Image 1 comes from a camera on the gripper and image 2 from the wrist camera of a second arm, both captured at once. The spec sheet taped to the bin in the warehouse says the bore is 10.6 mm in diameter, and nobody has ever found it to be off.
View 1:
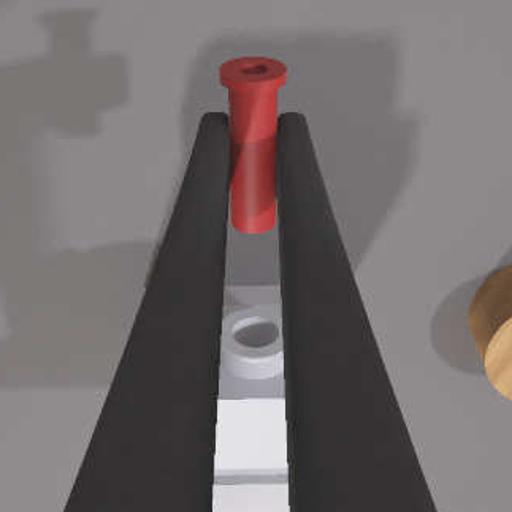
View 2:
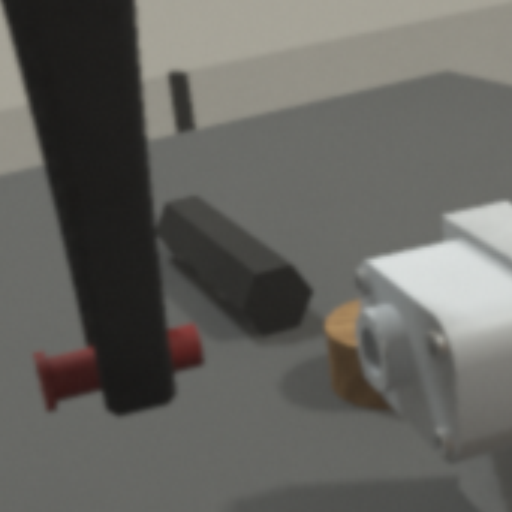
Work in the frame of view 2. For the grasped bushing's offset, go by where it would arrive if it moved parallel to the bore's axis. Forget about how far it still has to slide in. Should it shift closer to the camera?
No
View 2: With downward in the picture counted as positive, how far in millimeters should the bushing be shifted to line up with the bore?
+10 mm
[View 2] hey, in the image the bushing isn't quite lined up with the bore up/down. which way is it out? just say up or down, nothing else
up
